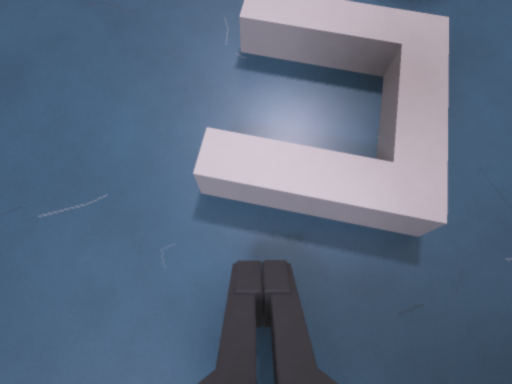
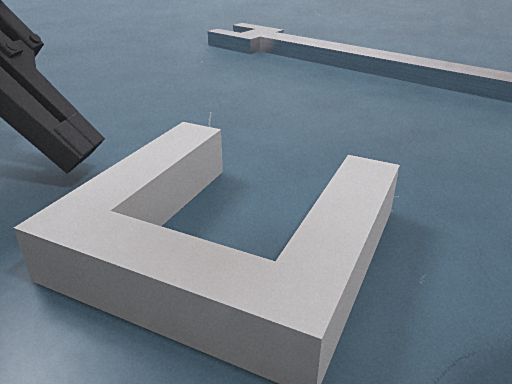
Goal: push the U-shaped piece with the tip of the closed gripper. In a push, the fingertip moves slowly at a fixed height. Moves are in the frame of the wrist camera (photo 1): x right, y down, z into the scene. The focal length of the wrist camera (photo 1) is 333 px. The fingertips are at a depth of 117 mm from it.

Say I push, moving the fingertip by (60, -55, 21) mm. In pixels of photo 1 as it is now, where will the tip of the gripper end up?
(405, 130)

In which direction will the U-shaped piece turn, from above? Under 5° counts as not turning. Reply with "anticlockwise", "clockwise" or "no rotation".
anticlockwise

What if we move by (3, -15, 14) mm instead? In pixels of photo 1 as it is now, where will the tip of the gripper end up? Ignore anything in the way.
(267, 228)

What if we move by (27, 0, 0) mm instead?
(338, 277)

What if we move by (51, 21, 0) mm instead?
(407, 337)

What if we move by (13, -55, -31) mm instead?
(312, 94)

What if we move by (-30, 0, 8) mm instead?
(182, 271)
